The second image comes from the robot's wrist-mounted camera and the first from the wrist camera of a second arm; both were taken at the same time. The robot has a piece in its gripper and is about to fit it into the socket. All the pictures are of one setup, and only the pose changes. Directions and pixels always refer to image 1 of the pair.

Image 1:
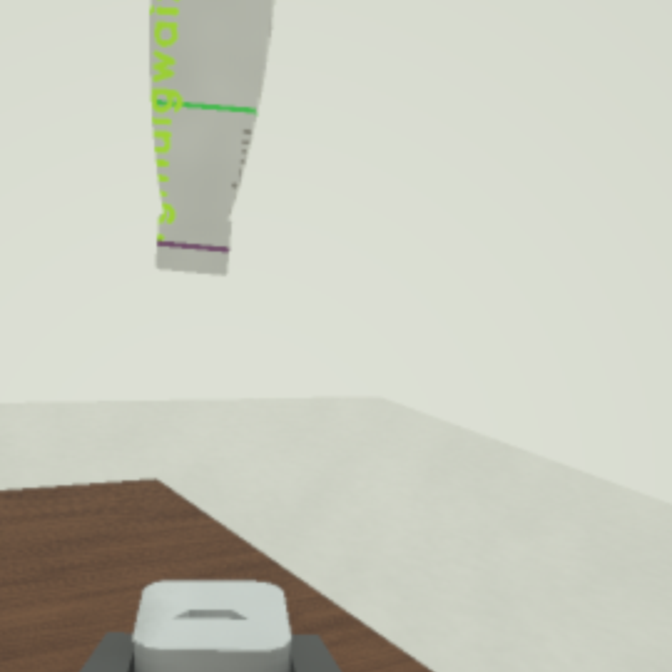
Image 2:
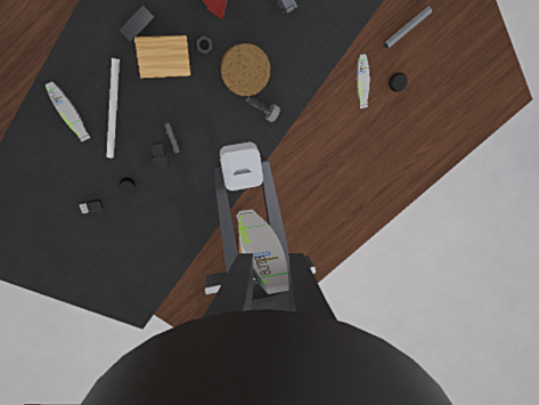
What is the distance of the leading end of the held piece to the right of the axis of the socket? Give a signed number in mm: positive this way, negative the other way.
-3.7
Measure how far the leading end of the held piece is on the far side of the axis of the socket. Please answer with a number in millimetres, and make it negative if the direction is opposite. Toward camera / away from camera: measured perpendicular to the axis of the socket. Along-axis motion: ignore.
-2.4
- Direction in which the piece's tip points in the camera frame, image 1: [-0.09, 0.95, 0.31]

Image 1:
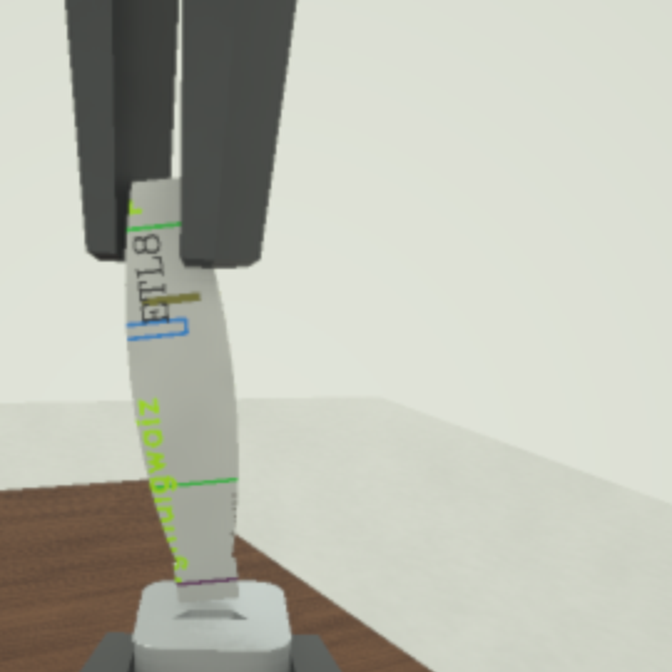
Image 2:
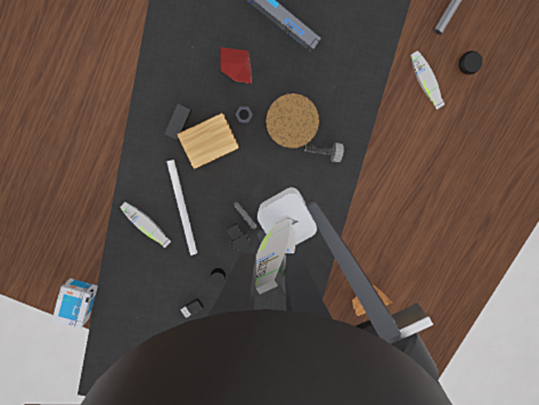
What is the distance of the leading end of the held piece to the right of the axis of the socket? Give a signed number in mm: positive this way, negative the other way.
-0.3
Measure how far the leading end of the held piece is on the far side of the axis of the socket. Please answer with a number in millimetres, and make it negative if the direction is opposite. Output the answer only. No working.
4.1
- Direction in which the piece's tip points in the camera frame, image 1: [0.11, 0.93, 0.34]

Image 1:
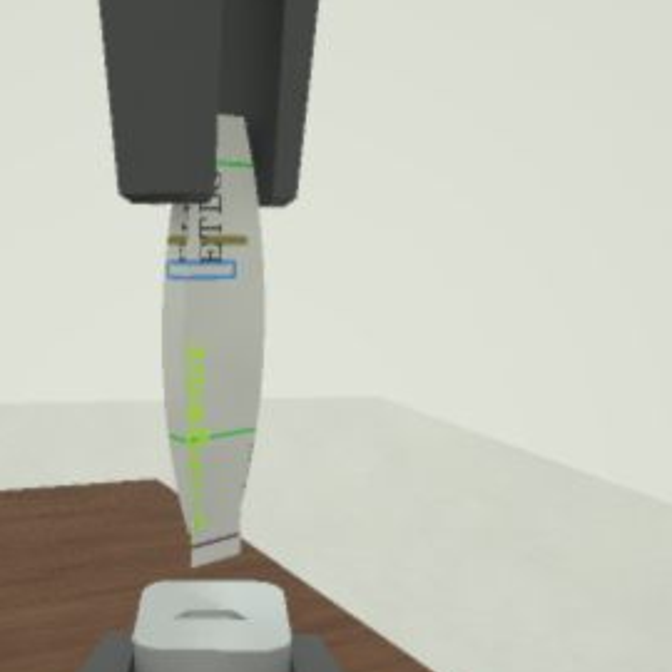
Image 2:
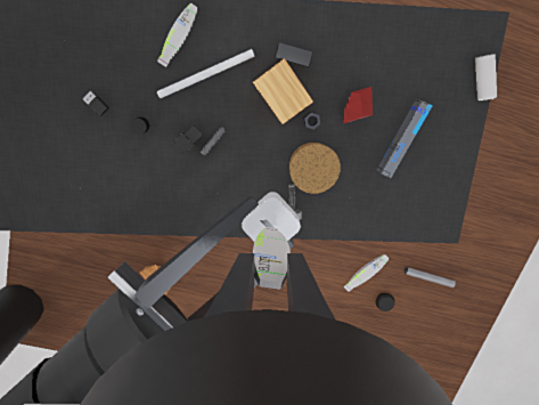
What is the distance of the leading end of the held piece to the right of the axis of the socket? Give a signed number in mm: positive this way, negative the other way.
0.1
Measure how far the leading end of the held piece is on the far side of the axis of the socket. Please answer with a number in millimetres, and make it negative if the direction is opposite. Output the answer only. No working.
1.8
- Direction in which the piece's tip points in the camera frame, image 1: [-0.01, 0.95, 0.32]
